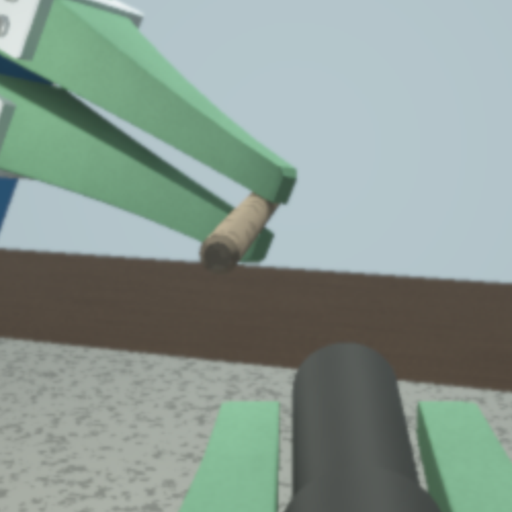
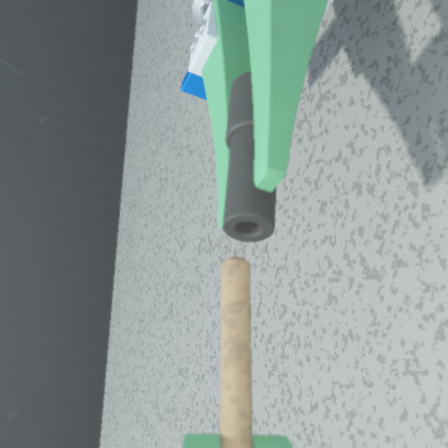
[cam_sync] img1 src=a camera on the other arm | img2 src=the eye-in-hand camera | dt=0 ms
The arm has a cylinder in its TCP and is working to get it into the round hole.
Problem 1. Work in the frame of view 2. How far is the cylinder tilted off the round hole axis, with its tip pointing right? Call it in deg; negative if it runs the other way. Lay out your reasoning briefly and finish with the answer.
Tip at (235, 259)
30 mm back along its center line: (236, 411)
If it were straight, that would be at (223, 406)
The difference has a component of 13.4 px right
At about 5.52 px/mm, that's 13.4 / 5.52 = 2.4 mm
Its tail end leans asin(2.4 / 30) = 5° that way, so its tip points left
Answer: -5

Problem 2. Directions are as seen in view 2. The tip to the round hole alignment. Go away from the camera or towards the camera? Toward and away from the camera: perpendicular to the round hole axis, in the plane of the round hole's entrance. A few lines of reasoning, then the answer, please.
View 2: tip at (235, 259), round hole at (248, 229)
View 1: tip at (218, 255), round hole at (344, 389)
Let g be the gap along the axis, d the offset away from view 2's camera, and s the offset to the right in view 2
s ≈ -2.3 mm
In view 2 it looks 6.3 mm out along the axis: 0.84 g + 0.54 d + 0.01 s = 6.3
In view 1 it looks -15.9 mm across the axis (right is positive): 0.87 d - 0.5 s = -15.9
Solving: g = 20.1 mm, d = -19.6 mm
Answer: away

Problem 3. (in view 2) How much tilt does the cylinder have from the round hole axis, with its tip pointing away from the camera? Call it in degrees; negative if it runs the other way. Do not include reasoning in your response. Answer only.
-9
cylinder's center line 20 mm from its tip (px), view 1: (241, 228)
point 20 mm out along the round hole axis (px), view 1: (337, 320)
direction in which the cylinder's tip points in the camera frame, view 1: [-0.11, 0.11, -0.99]
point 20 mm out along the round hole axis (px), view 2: (242, 302)
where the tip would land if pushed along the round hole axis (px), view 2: (242, 180)
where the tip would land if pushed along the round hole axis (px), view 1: (204, 315)

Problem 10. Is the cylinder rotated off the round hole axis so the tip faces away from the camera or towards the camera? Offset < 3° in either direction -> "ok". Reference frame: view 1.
towards

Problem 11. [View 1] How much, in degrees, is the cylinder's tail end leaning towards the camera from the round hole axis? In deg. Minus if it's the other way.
-8

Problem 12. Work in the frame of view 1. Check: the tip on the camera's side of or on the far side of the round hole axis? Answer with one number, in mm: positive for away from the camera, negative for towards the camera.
-9.2

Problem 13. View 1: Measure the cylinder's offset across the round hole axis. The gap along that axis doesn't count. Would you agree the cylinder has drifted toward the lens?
Yes
